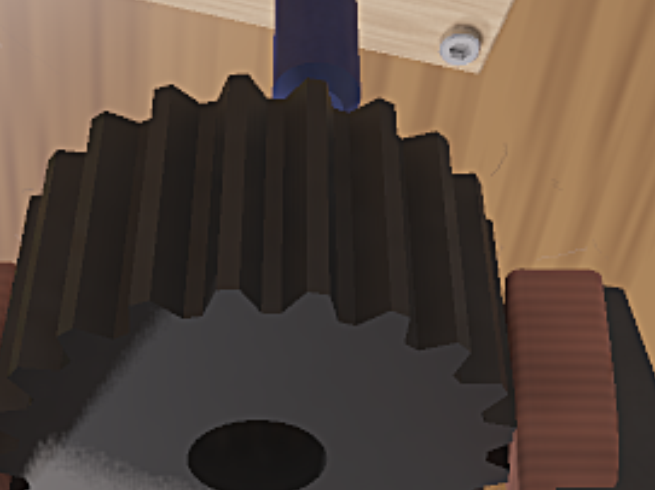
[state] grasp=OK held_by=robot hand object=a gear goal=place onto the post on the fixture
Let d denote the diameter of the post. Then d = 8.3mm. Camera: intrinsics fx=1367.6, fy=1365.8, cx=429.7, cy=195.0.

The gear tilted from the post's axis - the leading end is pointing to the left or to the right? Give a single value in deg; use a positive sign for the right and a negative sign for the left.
+0.1
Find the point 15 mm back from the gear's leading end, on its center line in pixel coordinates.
(259, 401)
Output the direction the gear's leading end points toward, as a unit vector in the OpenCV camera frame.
[-0.06, -0.72, 0.70]
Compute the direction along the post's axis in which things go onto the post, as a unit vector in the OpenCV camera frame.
[-0.06, -0.71, 0.70]
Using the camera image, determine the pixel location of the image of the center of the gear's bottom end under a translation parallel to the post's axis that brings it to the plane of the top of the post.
(268, 83)
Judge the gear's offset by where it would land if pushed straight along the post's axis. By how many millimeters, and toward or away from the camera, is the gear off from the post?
3 mm toward the camera.
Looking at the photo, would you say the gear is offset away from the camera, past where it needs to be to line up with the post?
No
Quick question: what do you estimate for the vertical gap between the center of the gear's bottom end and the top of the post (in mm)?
20
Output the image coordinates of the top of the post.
(317, 108)
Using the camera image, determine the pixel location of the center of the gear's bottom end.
(263, 248)
